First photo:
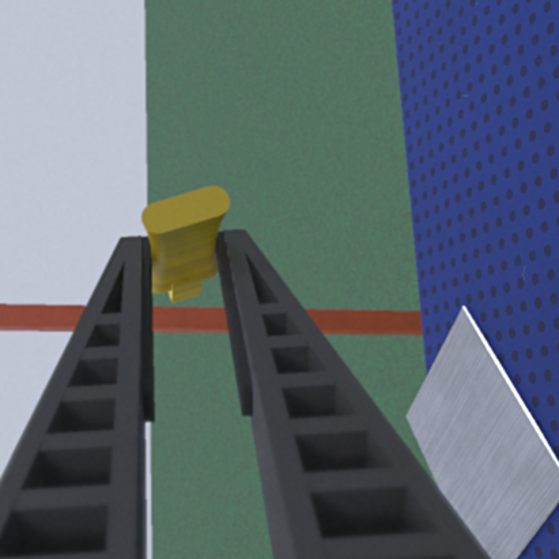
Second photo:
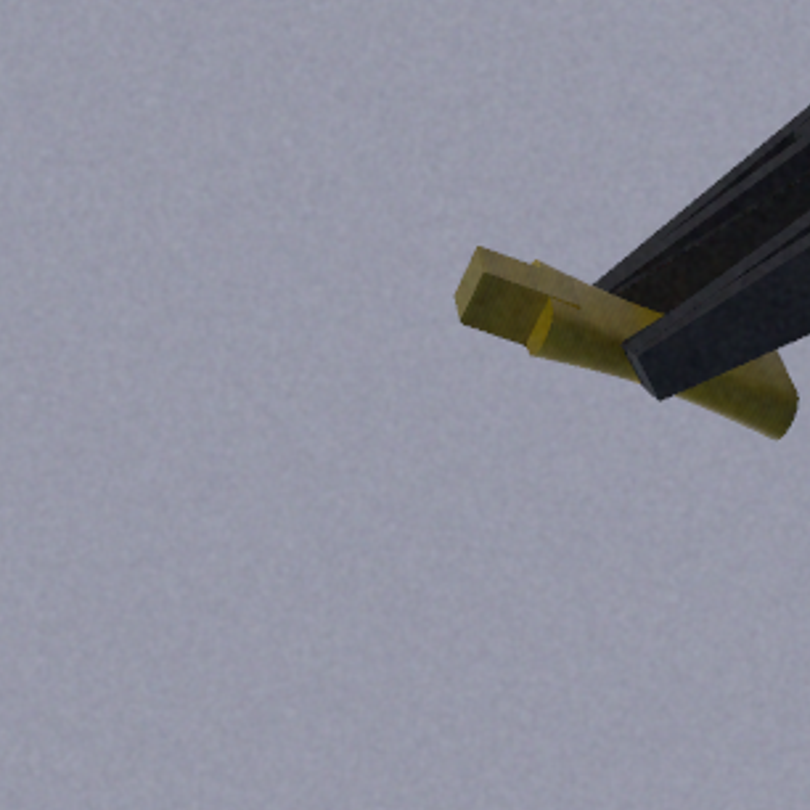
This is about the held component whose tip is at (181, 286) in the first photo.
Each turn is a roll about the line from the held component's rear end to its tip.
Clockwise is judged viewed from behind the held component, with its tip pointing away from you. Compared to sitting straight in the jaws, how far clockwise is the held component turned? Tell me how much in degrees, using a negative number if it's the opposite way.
-15.3
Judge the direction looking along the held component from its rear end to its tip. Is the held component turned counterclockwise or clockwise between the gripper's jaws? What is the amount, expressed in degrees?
15.3 degrees counterclockwise
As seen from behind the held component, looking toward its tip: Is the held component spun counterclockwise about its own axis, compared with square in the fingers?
yes
